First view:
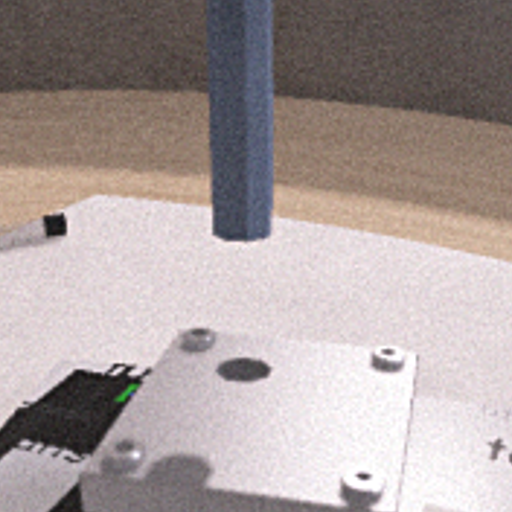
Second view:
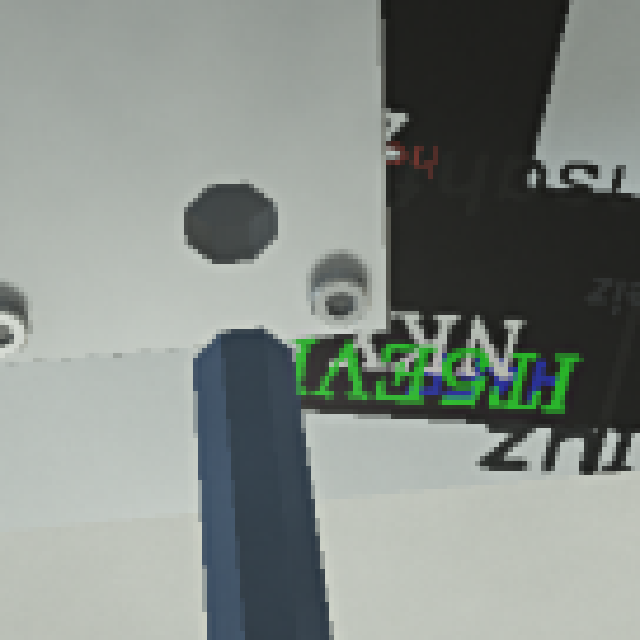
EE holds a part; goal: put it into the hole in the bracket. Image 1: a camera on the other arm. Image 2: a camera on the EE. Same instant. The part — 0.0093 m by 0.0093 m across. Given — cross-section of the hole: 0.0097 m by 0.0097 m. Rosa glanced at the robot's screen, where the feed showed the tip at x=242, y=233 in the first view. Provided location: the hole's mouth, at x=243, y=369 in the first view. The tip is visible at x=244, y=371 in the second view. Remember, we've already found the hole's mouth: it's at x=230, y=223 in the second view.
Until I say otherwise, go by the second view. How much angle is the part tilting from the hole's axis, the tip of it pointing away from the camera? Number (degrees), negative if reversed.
0.0
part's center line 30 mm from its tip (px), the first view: x=240, y=55
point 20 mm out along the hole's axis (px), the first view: x=242, y=265
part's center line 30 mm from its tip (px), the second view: x=266, y=601
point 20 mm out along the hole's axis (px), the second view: x=241, y=334
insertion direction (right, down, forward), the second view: [-0.11, -0.45, 0.89]
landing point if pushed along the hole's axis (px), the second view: x=230, y=223
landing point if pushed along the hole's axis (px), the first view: x=243, y=369
